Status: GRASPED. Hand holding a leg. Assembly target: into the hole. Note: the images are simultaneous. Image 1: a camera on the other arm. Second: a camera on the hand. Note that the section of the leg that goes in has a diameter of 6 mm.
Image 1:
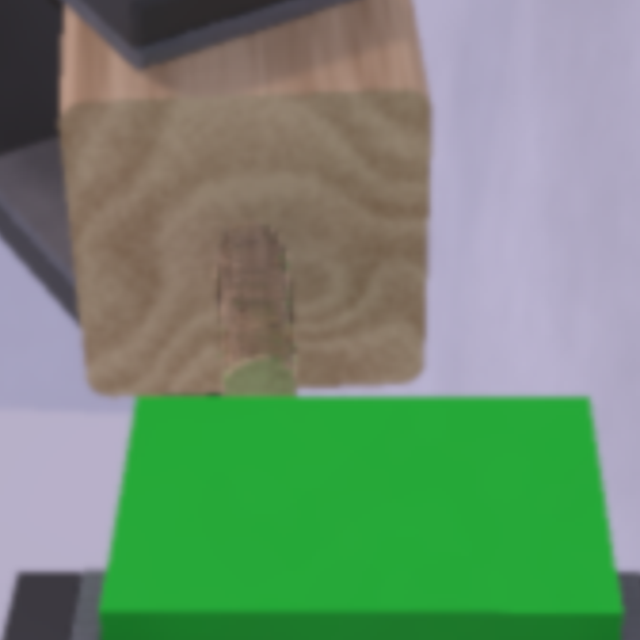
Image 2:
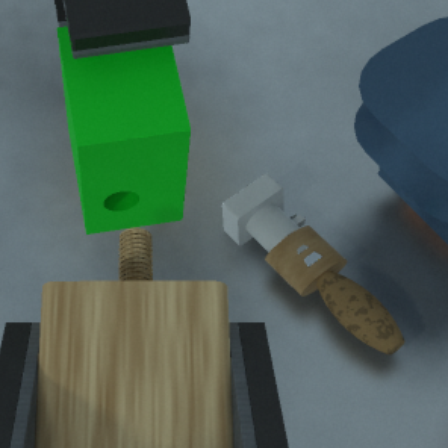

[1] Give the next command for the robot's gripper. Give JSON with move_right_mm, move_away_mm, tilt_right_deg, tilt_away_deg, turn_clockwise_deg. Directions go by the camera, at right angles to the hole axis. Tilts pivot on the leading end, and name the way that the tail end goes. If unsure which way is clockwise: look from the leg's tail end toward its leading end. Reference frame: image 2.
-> {"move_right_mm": -1.4, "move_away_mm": 12.4, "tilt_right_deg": 9, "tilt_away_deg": 5, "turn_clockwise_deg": 0}
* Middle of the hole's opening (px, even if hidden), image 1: (427, 489)
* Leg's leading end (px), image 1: (260, 389)
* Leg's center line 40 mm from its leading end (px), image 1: (242, 103)
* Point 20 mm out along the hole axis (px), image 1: (422, 354)
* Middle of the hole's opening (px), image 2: (121, 201)
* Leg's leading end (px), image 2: (135, 236)
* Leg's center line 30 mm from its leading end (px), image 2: (134, 391)
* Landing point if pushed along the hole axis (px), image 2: (122, 165)
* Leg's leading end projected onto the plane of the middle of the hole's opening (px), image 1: (251, 492)
